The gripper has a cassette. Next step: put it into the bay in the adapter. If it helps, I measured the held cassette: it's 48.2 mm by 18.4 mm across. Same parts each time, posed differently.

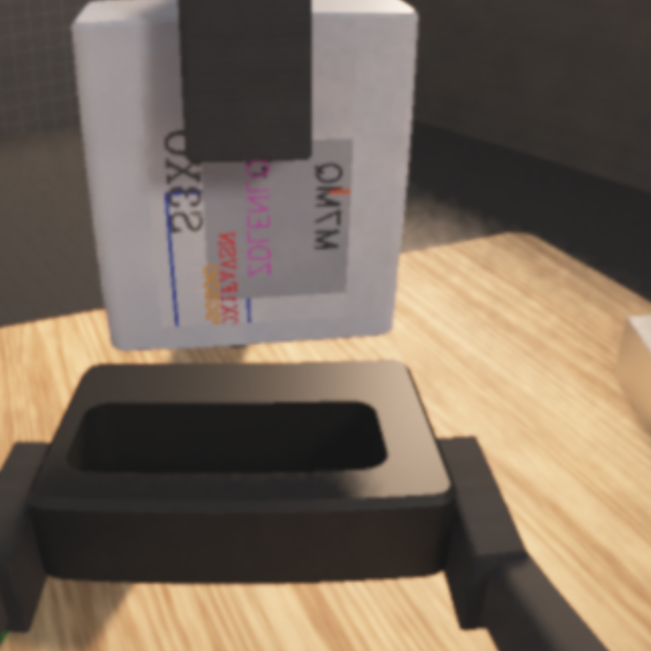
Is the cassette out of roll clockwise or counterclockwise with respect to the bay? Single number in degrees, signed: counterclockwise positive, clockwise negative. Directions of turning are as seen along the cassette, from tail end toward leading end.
+5

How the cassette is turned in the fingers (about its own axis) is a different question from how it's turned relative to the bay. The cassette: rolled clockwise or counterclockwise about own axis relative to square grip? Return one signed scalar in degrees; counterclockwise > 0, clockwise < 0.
+5

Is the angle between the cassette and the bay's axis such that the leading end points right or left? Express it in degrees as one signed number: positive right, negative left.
0

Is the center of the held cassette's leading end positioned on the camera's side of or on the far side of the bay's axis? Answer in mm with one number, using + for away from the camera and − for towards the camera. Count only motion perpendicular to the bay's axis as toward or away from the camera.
+15
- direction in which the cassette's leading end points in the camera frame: [0.01, 0.87, 0.49]

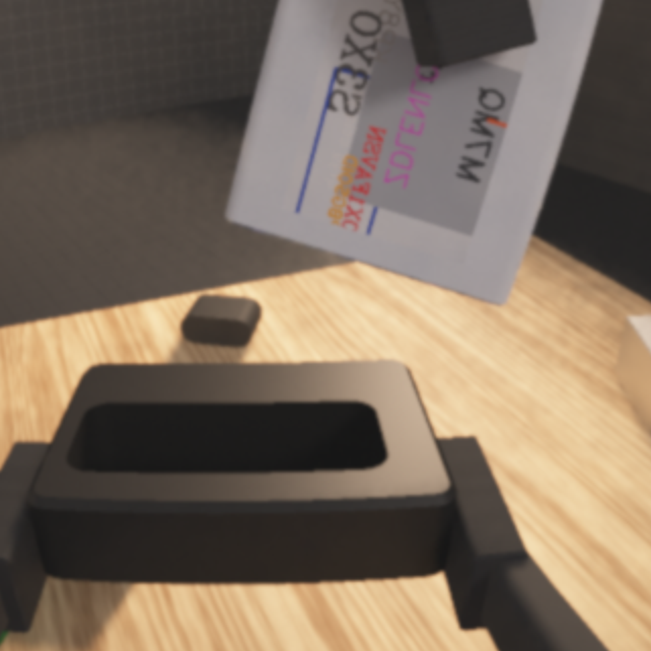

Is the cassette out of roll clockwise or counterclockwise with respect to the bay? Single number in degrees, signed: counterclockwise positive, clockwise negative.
-14

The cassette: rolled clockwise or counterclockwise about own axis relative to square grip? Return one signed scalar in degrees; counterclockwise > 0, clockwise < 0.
-24

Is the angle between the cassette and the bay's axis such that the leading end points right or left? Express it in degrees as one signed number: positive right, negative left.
-15

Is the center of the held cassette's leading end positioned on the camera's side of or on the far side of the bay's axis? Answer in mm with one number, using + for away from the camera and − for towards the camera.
+15
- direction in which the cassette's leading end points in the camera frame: [-0.24, 0.92, 0.29]
